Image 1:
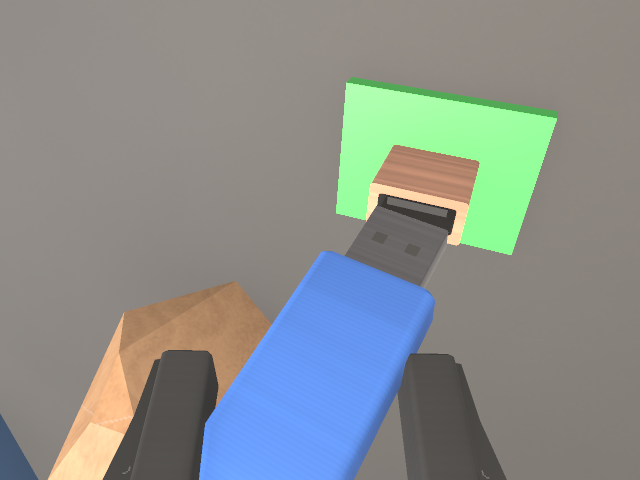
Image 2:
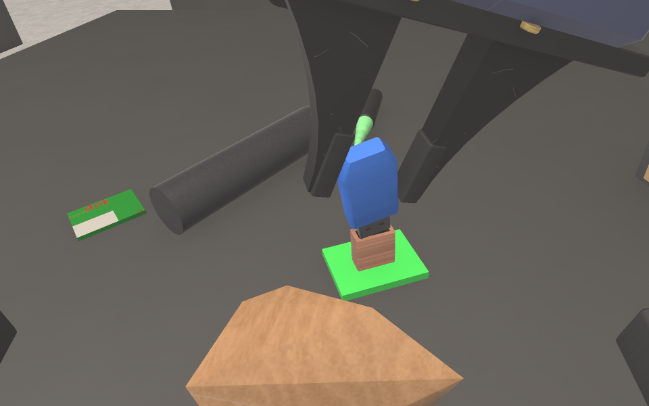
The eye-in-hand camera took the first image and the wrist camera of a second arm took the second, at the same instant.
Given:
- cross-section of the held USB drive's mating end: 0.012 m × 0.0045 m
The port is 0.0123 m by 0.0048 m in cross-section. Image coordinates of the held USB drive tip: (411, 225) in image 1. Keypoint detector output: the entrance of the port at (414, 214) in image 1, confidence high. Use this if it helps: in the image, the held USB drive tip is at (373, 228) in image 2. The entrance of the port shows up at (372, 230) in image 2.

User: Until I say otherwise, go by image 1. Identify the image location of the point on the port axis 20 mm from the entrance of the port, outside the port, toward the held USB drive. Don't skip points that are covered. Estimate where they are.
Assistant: (383, 292)
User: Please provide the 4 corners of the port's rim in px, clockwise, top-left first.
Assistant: (378, 192), (457, 210), (450, 235), (375, 218)
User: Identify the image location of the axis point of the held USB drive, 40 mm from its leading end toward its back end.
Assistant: (273, 461)
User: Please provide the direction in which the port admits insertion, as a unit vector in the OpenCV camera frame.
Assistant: [0.35, -0.54, 0.76]
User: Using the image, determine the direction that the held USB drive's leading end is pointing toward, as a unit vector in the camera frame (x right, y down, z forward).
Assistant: [0.50, -0.72, 0.48]
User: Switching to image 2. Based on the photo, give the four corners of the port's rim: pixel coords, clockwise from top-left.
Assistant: (354, 230), (385, 223), (390, 230), (359, 238)
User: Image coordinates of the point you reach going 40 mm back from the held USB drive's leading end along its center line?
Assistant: (365, 164)
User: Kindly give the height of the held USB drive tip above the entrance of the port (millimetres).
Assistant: 1.8 mm
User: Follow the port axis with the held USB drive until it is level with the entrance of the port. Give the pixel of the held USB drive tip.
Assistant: (373, 232)
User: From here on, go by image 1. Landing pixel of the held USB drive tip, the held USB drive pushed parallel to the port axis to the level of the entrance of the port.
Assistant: (413, 220)
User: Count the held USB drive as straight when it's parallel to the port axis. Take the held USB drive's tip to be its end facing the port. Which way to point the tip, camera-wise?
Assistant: Away from the camera.
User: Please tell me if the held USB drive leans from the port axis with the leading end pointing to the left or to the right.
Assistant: Right
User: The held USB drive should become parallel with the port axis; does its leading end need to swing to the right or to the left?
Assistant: Left
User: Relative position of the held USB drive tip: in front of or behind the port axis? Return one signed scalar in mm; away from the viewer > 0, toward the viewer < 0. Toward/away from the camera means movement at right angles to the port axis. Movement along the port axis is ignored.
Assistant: 1.1
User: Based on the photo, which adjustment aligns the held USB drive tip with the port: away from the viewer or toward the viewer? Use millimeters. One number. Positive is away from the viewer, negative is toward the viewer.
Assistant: -1.1
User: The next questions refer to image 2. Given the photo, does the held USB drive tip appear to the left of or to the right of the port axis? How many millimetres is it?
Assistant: Right, 0.4 mm
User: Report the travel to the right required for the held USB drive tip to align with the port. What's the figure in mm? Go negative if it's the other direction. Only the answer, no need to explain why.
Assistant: -0.4
